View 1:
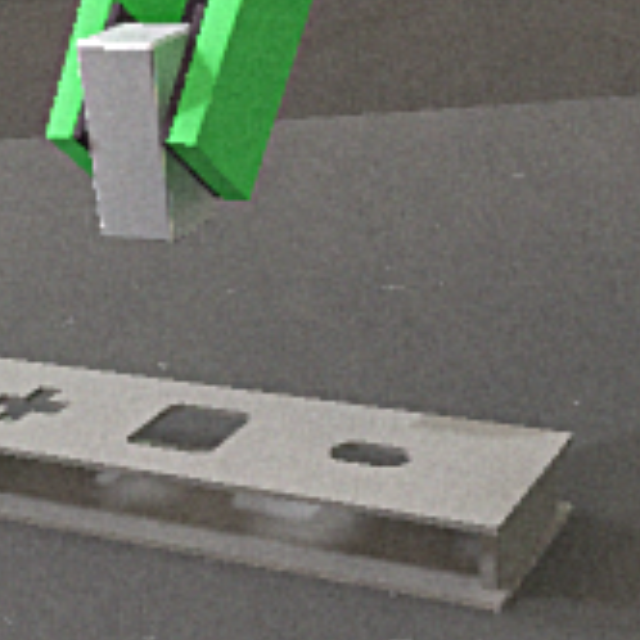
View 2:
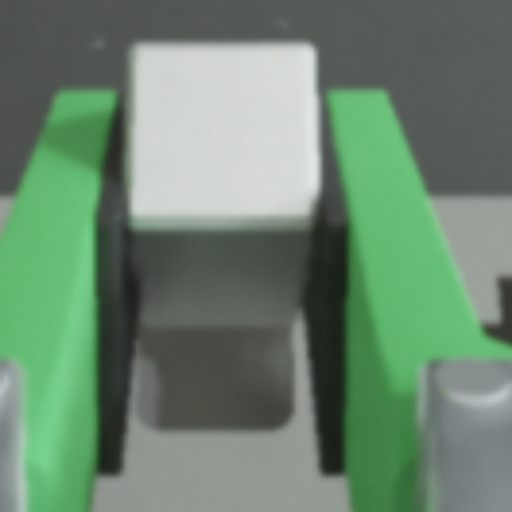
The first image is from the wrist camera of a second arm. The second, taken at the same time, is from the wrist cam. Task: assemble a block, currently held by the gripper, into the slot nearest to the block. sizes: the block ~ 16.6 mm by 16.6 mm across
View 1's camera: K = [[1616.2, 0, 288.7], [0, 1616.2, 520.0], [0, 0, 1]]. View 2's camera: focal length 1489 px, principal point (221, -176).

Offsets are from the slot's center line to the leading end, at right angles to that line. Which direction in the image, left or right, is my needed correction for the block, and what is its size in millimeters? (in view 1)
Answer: Right, 1.1 mm
